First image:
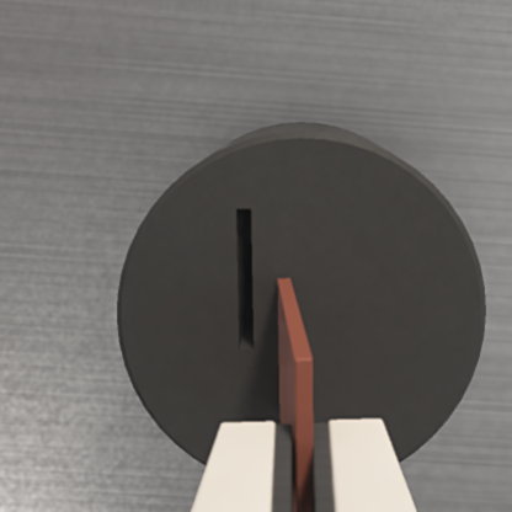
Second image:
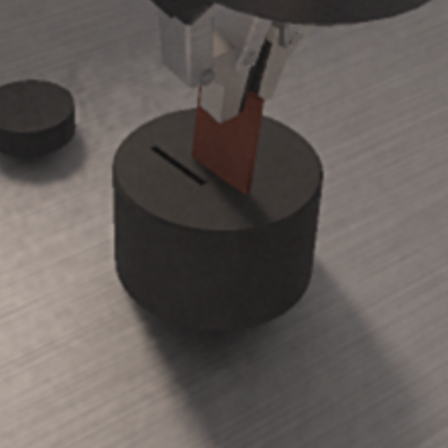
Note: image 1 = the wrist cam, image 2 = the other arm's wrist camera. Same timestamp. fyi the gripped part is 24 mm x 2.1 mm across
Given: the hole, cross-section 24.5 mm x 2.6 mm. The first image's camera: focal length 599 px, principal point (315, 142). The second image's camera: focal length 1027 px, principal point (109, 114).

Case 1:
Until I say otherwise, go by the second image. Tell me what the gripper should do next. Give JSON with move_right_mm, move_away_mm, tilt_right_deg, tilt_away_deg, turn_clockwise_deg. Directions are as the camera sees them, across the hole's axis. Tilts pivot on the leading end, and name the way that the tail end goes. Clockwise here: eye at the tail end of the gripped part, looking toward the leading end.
{"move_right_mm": -12.9, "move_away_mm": 4.2, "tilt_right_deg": -4, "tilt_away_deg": -4, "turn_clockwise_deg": 0}
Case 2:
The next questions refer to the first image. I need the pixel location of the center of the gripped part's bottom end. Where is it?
(284, 346)
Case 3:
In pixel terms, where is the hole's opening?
(245, 279)
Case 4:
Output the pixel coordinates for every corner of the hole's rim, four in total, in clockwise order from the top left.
(236, 208), (251, 208), (253, 348), (239, 349)
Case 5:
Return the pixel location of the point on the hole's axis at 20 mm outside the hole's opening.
(232, 323)
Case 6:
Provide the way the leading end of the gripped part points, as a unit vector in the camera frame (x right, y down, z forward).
[-0.12, -0.07, 0.99]
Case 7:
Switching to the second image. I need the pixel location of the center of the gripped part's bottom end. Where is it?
(220, 174)
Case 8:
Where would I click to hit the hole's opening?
(177, 165)
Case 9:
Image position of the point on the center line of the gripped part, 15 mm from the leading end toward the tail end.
(225, 132)
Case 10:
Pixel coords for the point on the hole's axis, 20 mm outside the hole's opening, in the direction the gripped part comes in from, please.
(178, 110)
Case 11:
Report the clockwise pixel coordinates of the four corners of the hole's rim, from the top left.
(149, 148), (155, 145), (207, 182), (201, 186)
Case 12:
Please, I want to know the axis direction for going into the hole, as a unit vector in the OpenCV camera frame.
[0.02, 0.83, 0.56]
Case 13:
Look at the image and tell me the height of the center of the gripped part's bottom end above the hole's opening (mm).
0.2 mm
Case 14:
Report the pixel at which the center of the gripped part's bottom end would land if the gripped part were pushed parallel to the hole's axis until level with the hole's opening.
(220, 175)
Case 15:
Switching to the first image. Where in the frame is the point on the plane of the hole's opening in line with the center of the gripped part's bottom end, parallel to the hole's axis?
(284, 345)
